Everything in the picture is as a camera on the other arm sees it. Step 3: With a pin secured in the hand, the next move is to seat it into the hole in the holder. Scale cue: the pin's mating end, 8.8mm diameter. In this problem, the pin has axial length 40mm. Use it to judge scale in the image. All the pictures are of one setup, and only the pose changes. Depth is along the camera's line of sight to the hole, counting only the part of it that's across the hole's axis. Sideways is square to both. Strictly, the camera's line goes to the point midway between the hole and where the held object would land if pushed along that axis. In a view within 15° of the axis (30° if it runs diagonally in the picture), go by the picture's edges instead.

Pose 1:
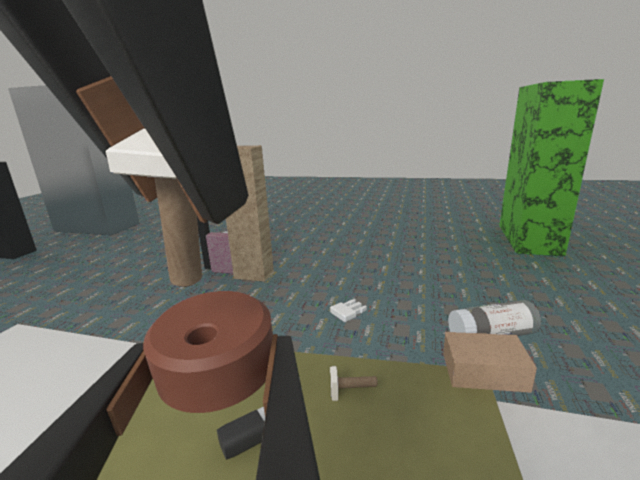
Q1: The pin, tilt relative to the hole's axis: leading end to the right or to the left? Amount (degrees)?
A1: Left, 5 deg
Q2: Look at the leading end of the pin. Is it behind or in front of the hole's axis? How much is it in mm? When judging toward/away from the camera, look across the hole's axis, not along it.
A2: In front, 2 mm
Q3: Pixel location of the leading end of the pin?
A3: (186, 279)
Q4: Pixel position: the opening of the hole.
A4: (201, 333)
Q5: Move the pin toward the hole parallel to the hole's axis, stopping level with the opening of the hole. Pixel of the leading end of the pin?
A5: (200, 338)
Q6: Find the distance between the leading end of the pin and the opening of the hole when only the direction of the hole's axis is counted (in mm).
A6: 22 mm

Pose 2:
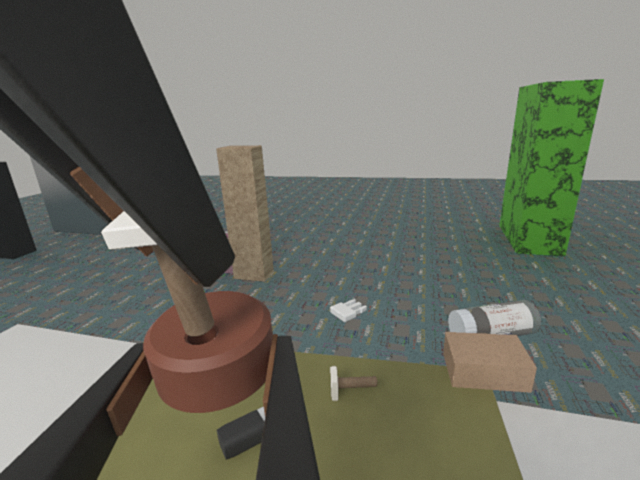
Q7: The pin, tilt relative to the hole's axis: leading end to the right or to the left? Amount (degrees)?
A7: Right, 5 deg
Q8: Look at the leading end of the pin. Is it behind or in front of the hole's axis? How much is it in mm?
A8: In front, 3 mm
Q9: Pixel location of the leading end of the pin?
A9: (200, 328)
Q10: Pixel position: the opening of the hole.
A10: (201, 333)
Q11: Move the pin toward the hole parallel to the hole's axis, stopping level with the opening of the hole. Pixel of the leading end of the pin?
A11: (203, 339)
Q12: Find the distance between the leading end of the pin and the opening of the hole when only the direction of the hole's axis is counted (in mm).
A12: 4 mm

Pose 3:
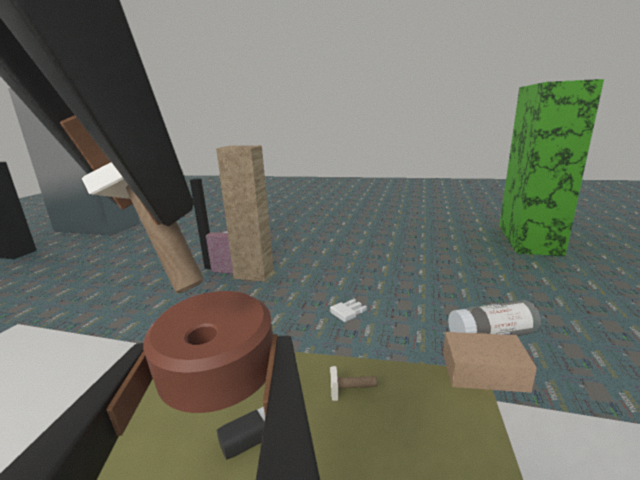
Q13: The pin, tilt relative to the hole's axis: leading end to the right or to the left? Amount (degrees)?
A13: Right, 12 deg
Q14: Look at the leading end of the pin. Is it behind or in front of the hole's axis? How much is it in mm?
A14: 0 mm
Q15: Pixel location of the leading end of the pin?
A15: (191, 288)
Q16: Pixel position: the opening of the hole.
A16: (201, 333)
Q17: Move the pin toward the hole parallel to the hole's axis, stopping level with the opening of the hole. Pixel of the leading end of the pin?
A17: (201, 333)
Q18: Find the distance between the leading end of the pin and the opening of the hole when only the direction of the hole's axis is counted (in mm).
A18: 17 mm

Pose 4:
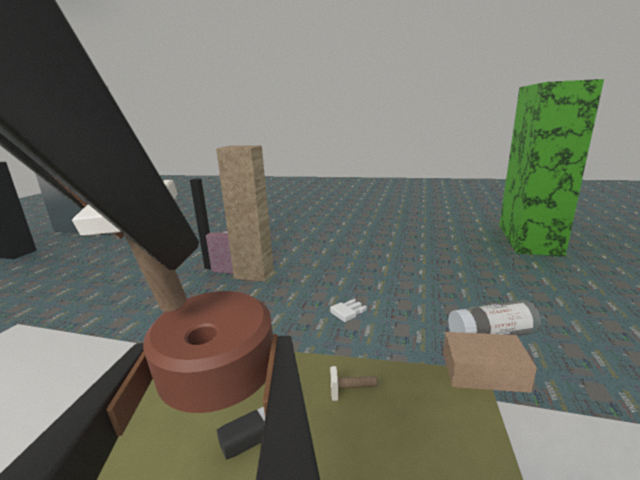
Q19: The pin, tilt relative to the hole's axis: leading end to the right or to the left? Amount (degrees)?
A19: Right, 7 deg
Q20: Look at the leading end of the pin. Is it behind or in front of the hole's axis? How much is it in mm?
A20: Behind, 12 mm
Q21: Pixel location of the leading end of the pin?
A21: (174, 304)
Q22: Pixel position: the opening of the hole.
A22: (201, 333)
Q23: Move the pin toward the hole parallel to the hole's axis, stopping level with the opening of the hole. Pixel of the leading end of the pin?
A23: (178, 319)
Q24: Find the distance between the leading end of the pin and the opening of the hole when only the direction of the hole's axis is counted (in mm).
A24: 6 mm

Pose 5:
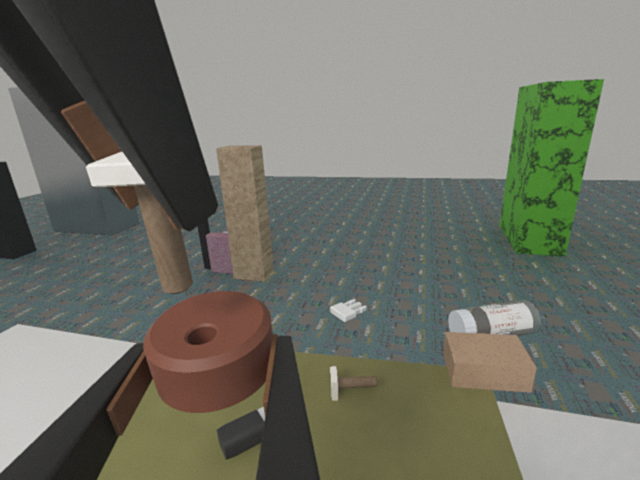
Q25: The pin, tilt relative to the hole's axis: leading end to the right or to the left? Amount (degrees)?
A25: 0 deg
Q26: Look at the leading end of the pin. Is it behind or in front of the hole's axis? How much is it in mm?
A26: Behind, 3 mm
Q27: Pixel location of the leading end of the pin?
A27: (178, 287)
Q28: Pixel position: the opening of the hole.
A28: (201, 333)
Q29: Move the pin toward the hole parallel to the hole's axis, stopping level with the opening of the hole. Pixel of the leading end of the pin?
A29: (189, 331)
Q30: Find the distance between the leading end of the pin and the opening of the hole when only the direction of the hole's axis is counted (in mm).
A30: 17 mm

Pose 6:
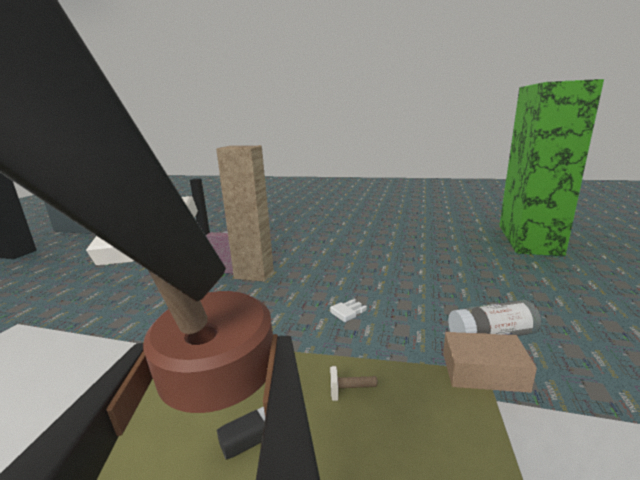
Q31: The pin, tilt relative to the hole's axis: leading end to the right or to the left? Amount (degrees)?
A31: Right, 8 deg
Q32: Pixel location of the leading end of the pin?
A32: (194, 324)
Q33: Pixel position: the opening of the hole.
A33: (201, 333)
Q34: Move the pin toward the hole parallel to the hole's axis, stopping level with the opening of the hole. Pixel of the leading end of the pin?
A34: (197, 334)
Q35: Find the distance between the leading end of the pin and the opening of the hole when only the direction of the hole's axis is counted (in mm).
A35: 4 mm

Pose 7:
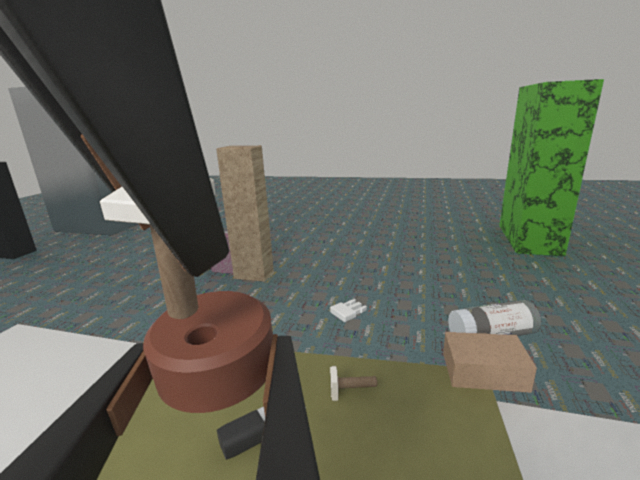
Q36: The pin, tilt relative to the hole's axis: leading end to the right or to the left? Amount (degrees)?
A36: Left, 3 deg
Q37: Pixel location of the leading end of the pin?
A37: (183, 311)
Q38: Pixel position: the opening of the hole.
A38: (201, 333)
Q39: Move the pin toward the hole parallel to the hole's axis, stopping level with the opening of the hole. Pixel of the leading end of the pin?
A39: (190, 337)
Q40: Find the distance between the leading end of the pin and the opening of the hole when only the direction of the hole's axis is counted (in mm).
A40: 10 mm
